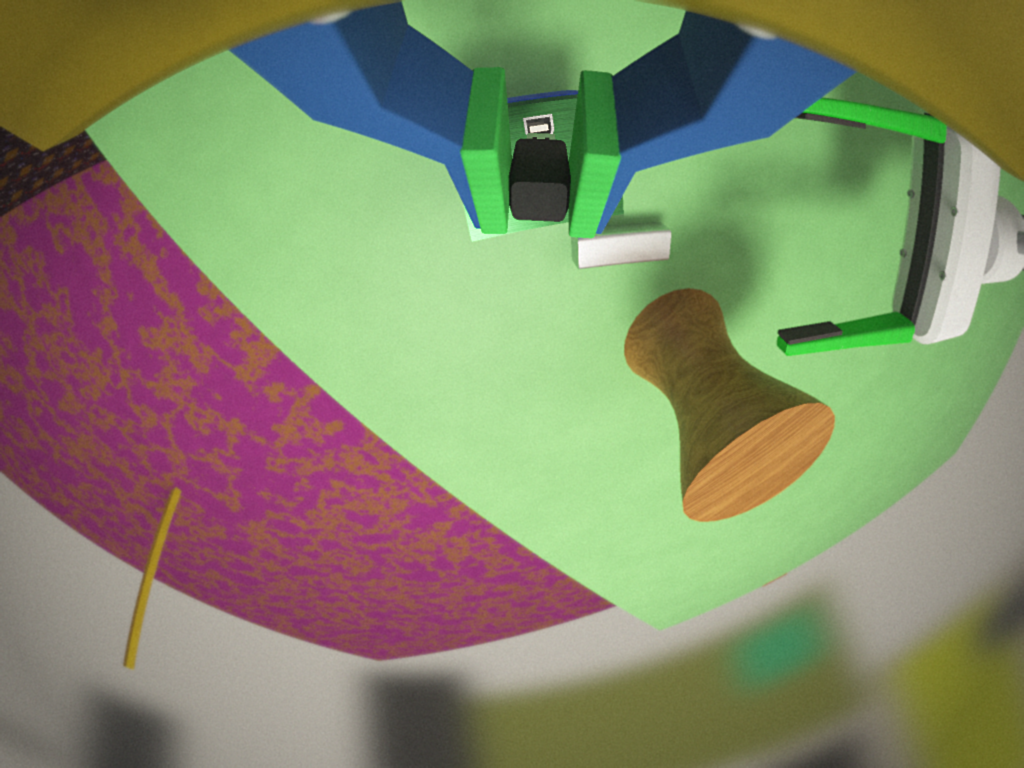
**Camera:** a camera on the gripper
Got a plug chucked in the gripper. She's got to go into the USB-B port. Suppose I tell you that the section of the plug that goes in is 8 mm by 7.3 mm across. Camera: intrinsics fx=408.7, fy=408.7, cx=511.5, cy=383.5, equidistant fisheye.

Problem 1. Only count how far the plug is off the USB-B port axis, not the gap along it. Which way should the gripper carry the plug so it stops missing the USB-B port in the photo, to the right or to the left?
It should carry it to the right.

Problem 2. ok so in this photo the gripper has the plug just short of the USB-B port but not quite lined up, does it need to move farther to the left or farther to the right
farther to the right
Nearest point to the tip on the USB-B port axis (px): [555, 136]
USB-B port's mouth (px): [539, 128]

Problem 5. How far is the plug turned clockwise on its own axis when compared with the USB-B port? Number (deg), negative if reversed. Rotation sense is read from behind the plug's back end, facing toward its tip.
9

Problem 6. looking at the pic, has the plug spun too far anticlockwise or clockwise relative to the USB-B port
clockwise

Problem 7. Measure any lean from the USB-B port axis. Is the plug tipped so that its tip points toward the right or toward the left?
Its tip points toward the right.
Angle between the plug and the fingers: 55°

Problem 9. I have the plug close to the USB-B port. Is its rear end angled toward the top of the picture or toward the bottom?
Bottom

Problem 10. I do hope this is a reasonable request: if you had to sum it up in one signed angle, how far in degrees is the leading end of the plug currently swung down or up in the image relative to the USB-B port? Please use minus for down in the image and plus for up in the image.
+9°
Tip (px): [540, 144]

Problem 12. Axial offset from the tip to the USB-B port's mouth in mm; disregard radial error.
Hard to tell when looking along the axis: about 17 to 33 mm. A side view would settle it.
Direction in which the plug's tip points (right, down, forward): [0.07, -0.77, 0.63]
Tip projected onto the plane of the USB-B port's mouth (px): [527, 135]

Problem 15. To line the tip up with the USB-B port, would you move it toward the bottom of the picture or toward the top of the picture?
Up

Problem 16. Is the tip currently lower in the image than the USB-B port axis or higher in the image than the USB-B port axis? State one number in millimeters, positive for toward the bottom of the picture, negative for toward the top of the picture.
2.6
